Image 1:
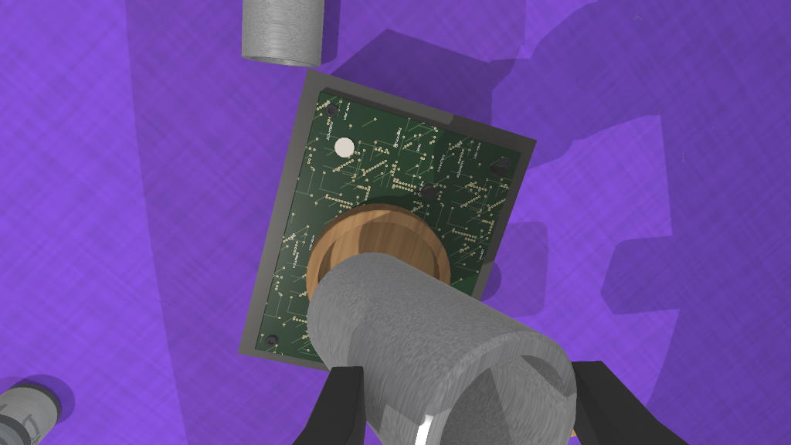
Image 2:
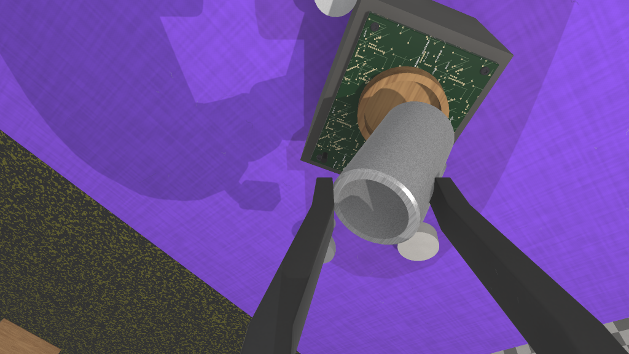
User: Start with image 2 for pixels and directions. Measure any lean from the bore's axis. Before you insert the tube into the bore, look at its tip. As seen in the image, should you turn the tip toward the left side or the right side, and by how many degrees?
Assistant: The left side, 20 degrees
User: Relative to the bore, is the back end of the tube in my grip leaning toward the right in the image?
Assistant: No
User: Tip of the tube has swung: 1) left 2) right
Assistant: 2
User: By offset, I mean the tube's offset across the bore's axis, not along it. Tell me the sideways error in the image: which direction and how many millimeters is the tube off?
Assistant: Right, 5.9 mm
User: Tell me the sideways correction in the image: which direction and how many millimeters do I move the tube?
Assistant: Left, 5.9 mm
